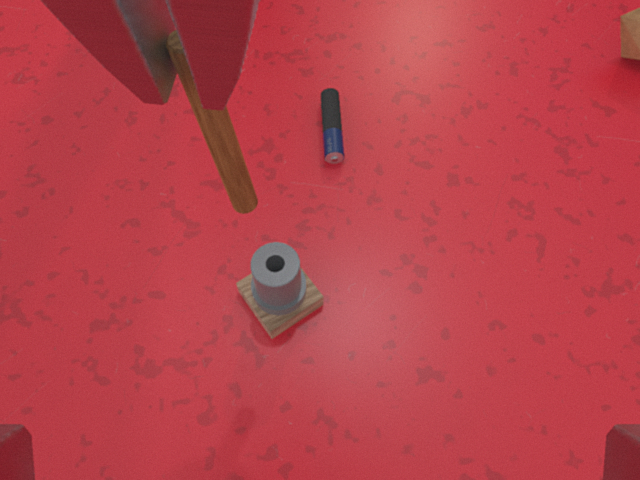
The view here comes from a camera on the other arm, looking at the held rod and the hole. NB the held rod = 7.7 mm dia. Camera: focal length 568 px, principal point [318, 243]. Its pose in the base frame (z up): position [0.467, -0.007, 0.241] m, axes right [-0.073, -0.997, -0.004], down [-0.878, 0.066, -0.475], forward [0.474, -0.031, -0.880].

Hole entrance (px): [275, 263]
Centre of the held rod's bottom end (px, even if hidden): [245, 203]
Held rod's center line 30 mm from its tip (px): [221, 138]
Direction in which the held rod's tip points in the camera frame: [0.09, 0.49, 0.87]
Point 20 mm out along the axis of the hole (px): [271, 240]
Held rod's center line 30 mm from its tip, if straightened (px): [231, 139]
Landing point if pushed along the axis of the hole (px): [264, 291]
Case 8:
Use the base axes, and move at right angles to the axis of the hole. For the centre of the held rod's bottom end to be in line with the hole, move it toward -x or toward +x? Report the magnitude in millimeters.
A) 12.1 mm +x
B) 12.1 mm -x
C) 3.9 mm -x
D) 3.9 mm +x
A
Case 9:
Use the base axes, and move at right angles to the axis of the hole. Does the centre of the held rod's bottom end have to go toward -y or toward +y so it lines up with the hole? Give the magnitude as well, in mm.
-y, 4.5 mm
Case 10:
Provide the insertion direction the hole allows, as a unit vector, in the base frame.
[0.00, 0.00, -1.00]
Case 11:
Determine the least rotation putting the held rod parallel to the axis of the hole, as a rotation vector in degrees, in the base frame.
[5, -1, 0]
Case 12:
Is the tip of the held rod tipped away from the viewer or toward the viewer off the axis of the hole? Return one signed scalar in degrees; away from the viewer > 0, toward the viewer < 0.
-2
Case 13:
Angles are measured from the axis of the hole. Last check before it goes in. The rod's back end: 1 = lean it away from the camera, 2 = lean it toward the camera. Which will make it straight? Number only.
2
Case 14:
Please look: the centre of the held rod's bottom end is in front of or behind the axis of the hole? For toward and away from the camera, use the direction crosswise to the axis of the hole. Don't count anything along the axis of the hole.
In front
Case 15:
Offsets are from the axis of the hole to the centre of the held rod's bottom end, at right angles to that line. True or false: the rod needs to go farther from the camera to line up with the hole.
True
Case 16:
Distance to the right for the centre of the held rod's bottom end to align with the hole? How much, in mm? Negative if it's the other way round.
+6.1
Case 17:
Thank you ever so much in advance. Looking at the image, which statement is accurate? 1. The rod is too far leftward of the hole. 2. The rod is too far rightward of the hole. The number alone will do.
1
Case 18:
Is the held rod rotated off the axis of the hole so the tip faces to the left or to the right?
Right
